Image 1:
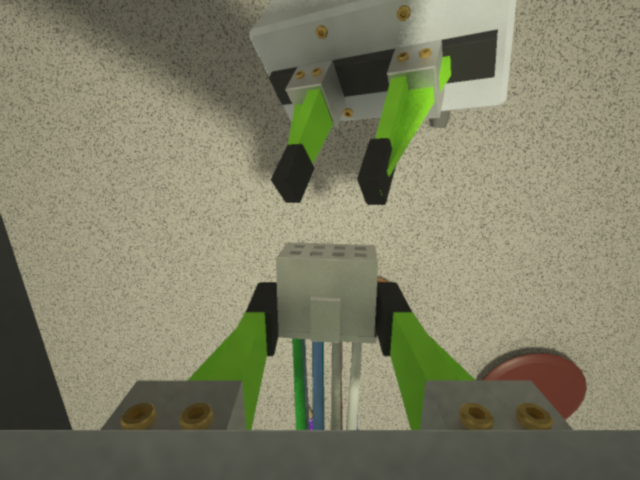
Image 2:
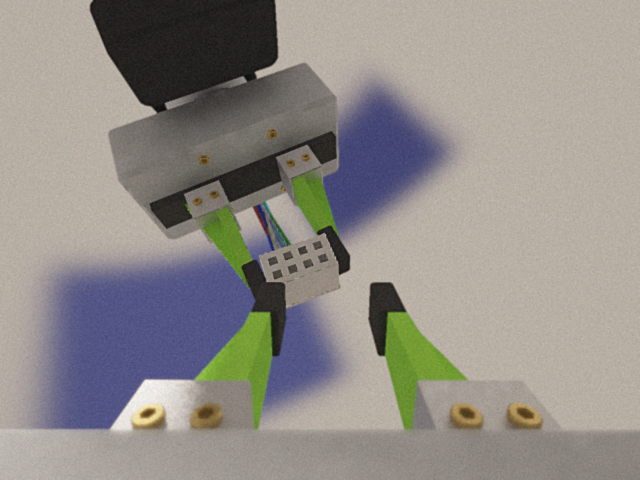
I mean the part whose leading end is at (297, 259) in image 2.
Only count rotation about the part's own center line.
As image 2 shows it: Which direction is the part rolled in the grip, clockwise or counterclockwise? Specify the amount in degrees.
Clockwise, 6°

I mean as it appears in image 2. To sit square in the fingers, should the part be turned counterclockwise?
Yes
